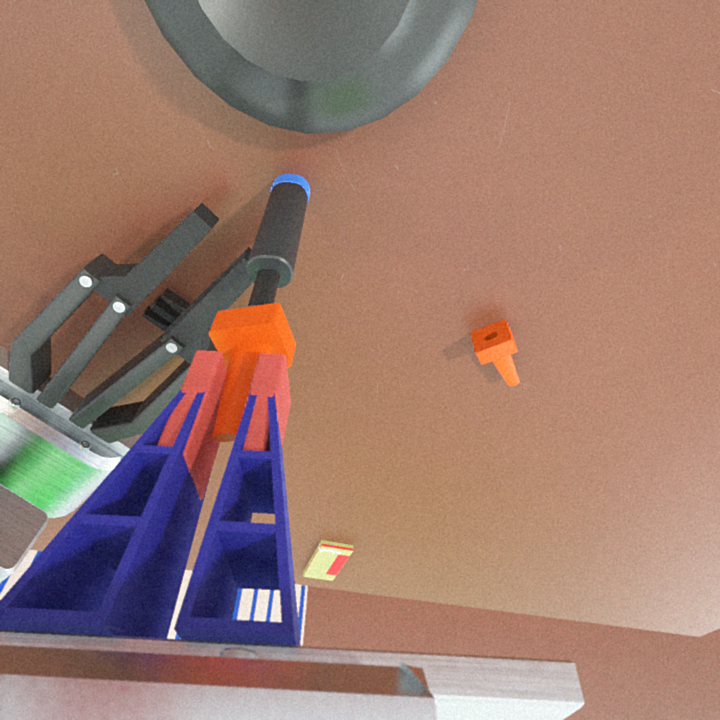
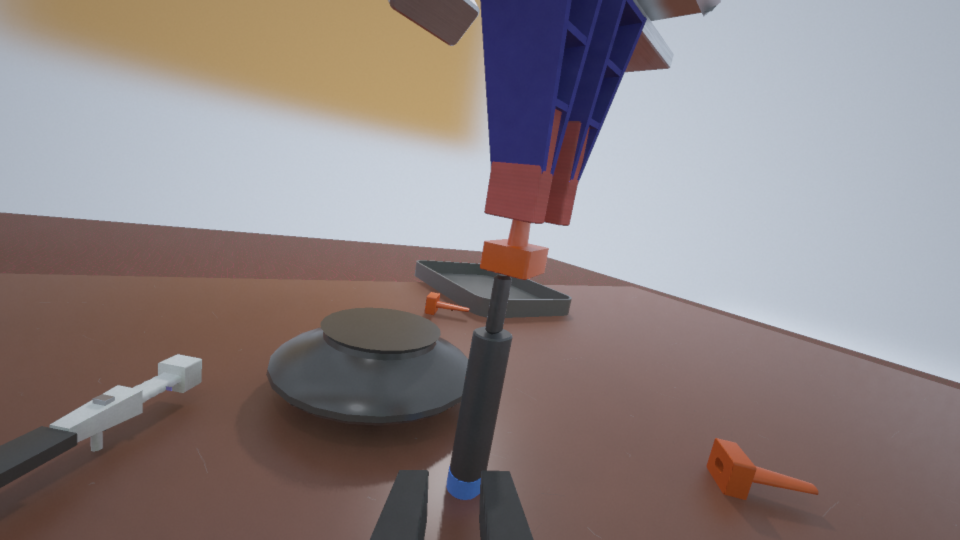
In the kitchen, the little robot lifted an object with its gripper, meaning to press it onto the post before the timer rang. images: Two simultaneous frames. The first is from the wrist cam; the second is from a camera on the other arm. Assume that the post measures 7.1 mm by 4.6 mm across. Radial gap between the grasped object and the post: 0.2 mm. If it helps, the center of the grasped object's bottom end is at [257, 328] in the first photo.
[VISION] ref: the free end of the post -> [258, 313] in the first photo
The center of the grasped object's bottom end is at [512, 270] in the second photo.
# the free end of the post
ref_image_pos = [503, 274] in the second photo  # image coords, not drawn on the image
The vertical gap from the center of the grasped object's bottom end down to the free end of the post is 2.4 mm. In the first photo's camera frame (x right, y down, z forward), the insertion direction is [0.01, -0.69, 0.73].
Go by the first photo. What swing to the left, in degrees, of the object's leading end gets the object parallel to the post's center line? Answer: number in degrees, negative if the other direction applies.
1

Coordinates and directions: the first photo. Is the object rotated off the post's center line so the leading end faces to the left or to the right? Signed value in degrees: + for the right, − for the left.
1

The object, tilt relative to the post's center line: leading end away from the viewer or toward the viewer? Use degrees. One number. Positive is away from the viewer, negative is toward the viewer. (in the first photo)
-1

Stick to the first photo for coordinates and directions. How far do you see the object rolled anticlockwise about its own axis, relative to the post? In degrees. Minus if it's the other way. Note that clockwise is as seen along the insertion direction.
13

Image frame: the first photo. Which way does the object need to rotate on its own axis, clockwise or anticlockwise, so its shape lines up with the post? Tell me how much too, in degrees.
13° clockwise

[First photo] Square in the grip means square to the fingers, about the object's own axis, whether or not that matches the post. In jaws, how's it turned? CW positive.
-13°

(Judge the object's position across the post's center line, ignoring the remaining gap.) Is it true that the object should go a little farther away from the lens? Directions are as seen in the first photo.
No
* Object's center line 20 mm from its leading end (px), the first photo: [242, 378]
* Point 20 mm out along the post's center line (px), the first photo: [245, 361]
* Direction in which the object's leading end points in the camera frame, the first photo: [0.04, -0.69, 0.72]
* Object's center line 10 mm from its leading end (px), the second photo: [518, 241]
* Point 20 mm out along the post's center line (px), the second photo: [514, 217]
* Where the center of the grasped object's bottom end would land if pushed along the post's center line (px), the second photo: [511, 277]
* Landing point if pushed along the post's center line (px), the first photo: [258, 323]
